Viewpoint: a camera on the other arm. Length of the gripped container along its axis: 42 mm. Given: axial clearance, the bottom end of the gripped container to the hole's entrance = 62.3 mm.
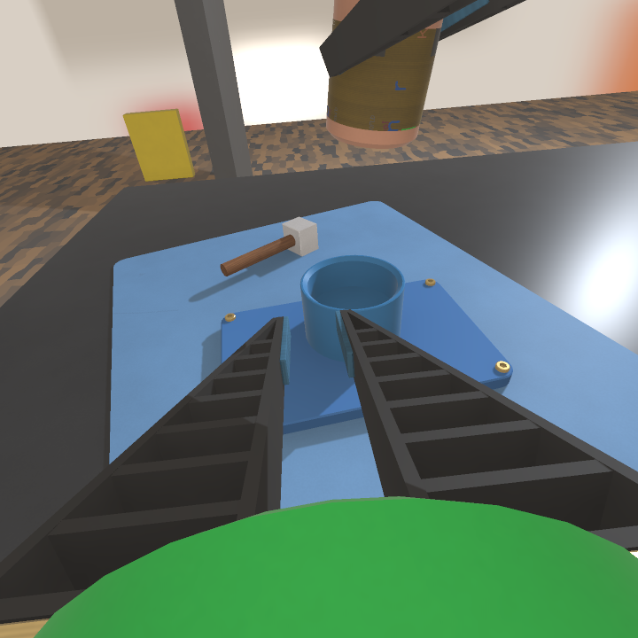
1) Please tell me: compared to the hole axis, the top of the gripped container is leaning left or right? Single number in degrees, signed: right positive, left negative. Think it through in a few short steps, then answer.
Bottom at (370, 135)
20 mm back along its center line: (379, 73)
If it were straight, that would be at (371, 72)
The difference has a component of 7.5 px right
At about 2.92 px/mm, that's 7.5 / 2.92 = 2.6 mm
Its top leans asin(2.6 / 20) = 7° that way, so its bottom points left
So: 7
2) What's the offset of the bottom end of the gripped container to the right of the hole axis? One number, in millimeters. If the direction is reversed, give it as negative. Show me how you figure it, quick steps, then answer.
Bottom at (370, 135), hole at (351, 279)
Gap along the axis ≈ 62.3 mm
Pushed straight in, it lands at (367, 275)
Its miss has a component of 15.8 px right
Scale that way ≈ 2.09 px/mm
Offset = 15.8 / 2.09 = 7.6 mm
So: 7.6
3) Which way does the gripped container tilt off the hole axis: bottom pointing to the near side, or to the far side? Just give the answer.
Far side
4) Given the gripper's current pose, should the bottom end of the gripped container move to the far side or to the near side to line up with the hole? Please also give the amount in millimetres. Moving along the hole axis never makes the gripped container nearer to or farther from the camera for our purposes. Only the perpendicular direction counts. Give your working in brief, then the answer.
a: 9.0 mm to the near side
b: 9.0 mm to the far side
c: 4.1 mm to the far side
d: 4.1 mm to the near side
Bottom at (370, 135), hole at (351, 279)
Gap along the axis ≈ 62.3 mm
Pushed straight in, it lands at (367, 275)
Its miss has a component of 4.5 px to the far side
Scale that way ≈ 1.1 px/mm
Offset = 4.5 / 1.1 = 4.1 mm
So: d
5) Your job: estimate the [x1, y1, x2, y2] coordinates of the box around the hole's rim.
[306, 257, 398, 306]
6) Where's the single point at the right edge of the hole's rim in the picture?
(397, 279)
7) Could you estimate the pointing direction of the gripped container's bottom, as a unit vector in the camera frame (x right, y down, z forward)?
[-0.05, 0.73, 0.68]
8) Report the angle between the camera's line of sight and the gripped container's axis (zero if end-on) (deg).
74
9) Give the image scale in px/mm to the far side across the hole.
1.1
